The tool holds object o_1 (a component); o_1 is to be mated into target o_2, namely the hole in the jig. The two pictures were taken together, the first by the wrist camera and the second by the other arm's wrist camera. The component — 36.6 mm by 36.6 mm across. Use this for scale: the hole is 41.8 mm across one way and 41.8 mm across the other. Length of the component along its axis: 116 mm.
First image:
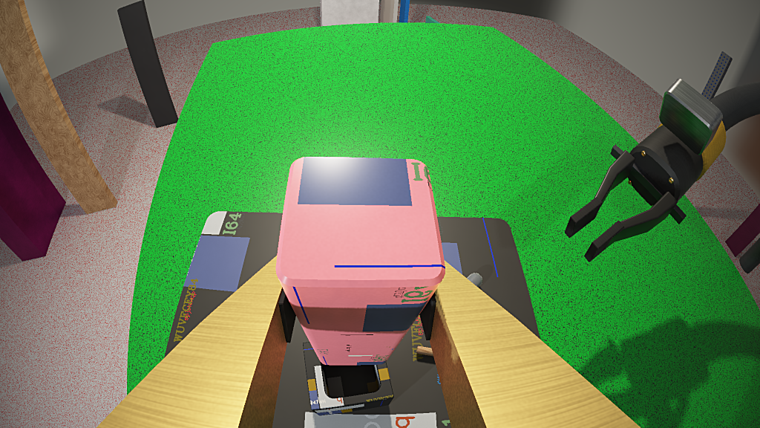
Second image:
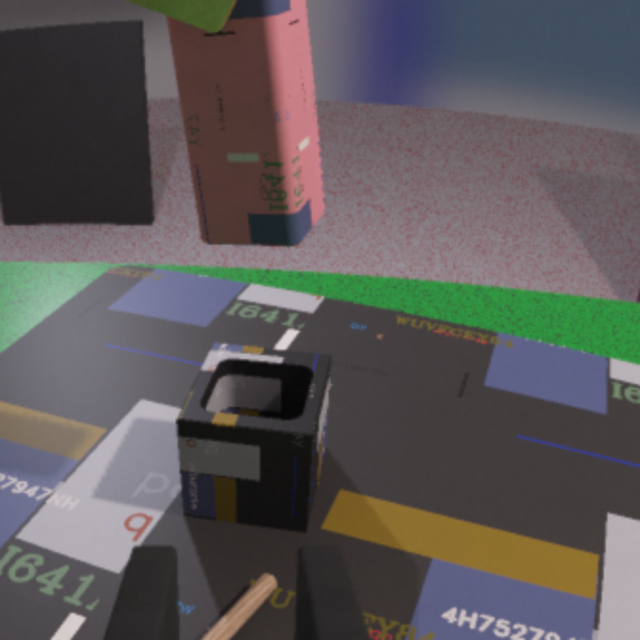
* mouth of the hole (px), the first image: [349, 369]
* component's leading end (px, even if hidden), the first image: [352, 332]
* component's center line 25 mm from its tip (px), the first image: [353, 320]
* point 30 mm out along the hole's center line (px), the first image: [348, 359]
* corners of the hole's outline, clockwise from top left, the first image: [318, 347], [371, 339], [382, 390], [325, 399]
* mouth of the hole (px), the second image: [258, 387]
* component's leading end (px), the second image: [264, 226]
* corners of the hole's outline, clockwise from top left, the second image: [220, 356], [315, 366], [301, 422], [196, 410]
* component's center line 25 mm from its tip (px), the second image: [256, 160]
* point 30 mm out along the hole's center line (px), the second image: [258, 322]
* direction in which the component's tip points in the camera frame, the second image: [0.12, 0.79, 0.60]
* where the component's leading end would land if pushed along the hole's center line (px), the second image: [264, 394]
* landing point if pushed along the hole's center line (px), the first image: [355, 364]
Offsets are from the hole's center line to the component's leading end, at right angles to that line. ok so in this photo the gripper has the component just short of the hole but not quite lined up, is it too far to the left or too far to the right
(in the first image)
too far to the right
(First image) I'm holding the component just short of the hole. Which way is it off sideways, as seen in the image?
Right.
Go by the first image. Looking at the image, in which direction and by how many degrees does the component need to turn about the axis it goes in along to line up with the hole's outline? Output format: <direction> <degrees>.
counterclockwise 8
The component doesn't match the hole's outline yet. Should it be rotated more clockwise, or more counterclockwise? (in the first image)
It should be rotated more counterclockwise.
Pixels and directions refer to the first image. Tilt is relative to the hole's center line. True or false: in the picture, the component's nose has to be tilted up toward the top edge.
False
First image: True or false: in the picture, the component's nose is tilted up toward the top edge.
True
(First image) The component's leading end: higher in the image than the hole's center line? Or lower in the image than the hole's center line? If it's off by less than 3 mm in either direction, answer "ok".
higher
